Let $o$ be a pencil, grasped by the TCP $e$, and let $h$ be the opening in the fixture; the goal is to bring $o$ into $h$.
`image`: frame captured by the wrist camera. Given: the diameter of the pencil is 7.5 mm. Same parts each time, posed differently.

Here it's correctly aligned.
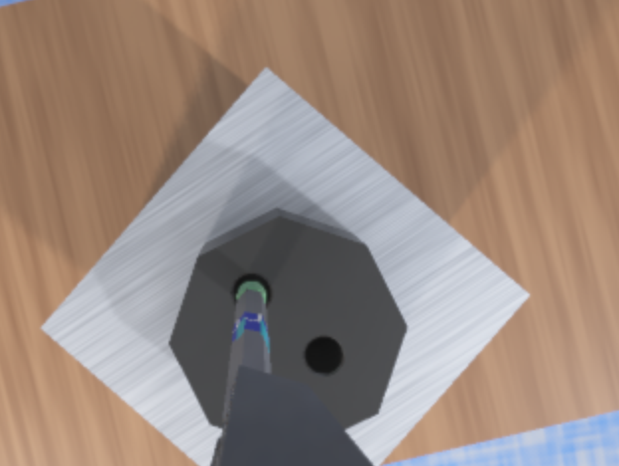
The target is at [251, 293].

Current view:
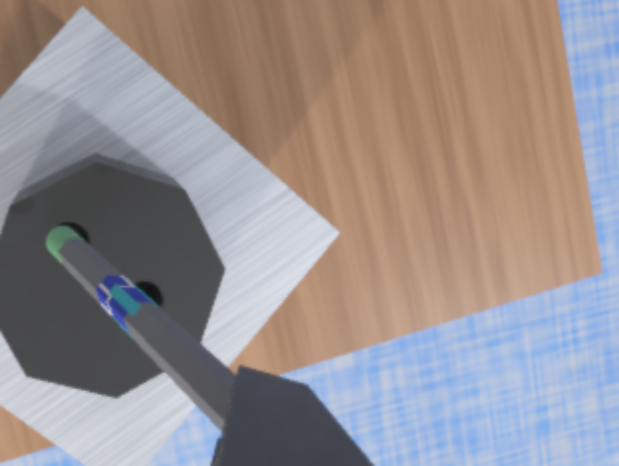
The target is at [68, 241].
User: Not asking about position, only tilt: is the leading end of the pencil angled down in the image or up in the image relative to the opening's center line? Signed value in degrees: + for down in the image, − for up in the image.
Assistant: -6

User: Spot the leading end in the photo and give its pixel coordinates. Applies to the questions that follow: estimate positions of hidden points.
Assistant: [60, 239]

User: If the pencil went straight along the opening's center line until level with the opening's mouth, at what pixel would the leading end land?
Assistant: [61, 231]

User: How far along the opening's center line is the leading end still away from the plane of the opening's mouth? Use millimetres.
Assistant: Can't tell exactly when looking along the axis: about 0 to 16 mm. A side view would help.

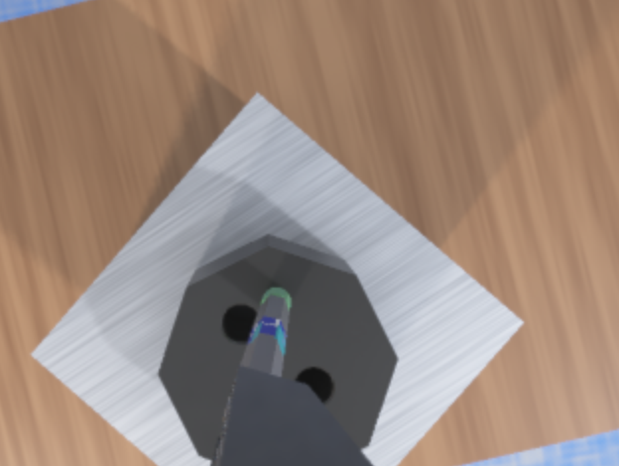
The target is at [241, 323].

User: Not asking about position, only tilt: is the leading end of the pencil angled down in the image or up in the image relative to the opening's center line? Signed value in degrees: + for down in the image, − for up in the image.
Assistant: 1

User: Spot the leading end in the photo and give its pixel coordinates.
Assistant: [276, 300]

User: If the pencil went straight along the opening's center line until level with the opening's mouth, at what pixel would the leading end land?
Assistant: [276, 300]

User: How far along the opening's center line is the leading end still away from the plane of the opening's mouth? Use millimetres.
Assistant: Can't tell exactly when looking along the axis: about 0 to 6 mm. A side view would help.

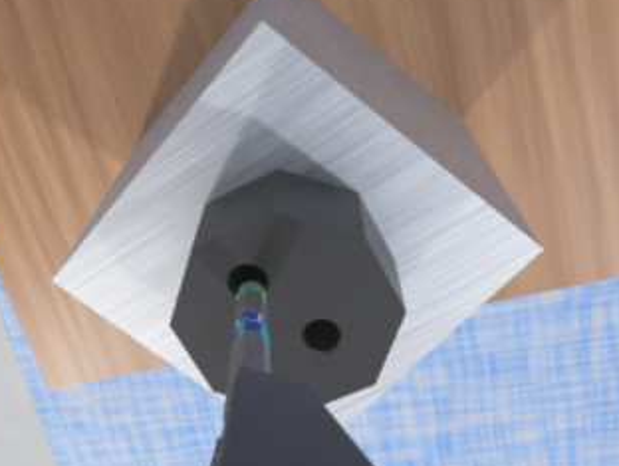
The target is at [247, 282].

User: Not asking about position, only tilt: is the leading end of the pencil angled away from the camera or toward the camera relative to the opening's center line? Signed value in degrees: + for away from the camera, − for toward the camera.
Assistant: 20

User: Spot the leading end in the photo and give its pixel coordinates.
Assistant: [251, 294]

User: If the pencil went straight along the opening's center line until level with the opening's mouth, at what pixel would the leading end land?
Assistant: [251, 292]

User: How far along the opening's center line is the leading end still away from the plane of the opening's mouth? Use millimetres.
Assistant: 1.1 mm

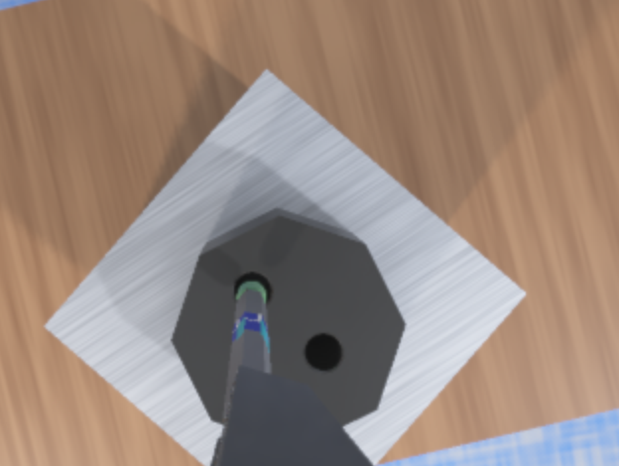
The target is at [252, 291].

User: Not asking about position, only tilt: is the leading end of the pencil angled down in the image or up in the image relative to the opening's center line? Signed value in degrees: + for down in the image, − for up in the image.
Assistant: 0

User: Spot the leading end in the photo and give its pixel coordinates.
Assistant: [251, 294]

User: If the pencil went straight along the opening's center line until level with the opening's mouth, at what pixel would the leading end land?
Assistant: [251, 290]

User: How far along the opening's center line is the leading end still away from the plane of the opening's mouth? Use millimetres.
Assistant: Can't tell exactly when looking along the axis: about 0 to 11 mm. A side view would help.
